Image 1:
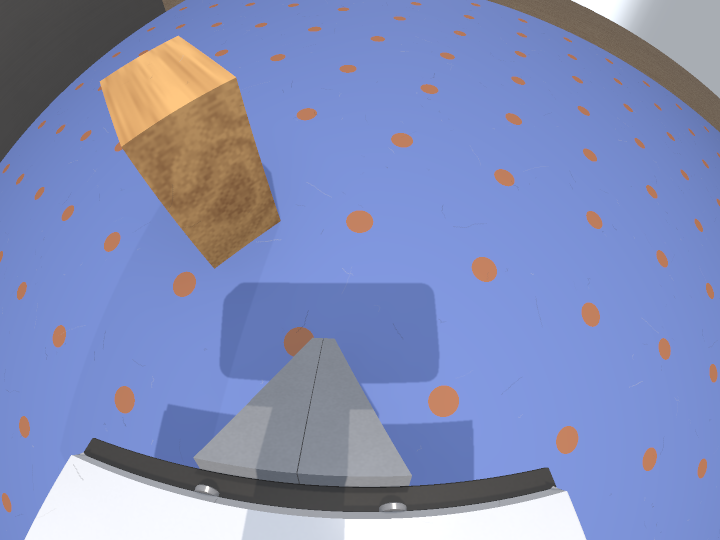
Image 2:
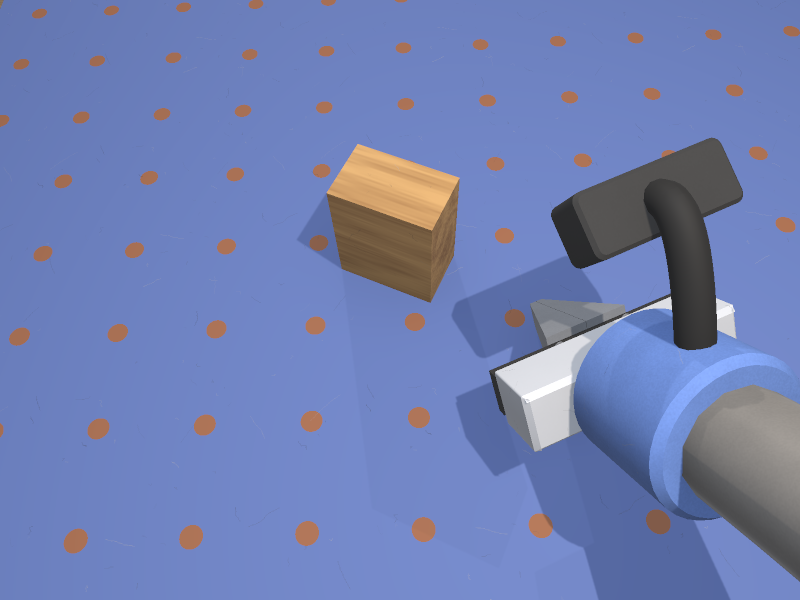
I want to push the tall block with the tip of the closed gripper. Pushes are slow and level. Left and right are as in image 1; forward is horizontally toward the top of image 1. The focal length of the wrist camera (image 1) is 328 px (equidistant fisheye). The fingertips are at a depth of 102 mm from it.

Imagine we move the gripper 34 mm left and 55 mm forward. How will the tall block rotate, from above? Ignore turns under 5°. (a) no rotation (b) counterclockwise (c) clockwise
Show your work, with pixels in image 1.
The push goes from (324, 354) to (246, 211).
In image 1, it goes mostly up.
The center of mass is at (189, 151). Projected to the push's height, it's at (212, 194).
The push's line passes right of the center of mass.
Pushing up, right of the center of mass, turns it counterclockwise.
Answer: b

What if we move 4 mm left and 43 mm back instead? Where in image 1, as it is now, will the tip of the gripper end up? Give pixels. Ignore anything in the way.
(310, 486)

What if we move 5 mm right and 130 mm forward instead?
(347, 98)

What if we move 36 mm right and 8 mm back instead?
(438, 376)

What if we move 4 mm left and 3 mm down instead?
(314, 355)

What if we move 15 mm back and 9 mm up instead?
(320, 399)
